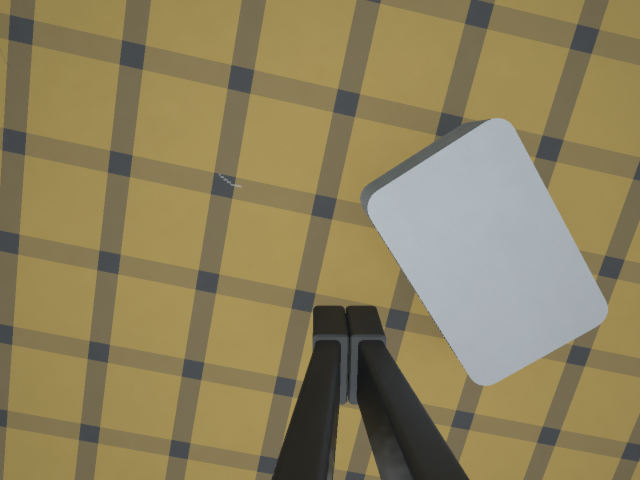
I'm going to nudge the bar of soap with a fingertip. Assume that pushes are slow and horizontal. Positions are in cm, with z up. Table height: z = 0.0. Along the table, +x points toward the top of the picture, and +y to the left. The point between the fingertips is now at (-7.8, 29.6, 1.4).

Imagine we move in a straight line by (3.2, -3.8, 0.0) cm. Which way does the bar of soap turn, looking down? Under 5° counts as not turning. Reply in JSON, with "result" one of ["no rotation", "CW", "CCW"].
{"result": "CW"}

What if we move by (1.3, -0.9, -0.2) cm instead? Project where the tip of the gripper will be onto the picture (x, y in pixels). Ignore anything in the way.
(370, 297)
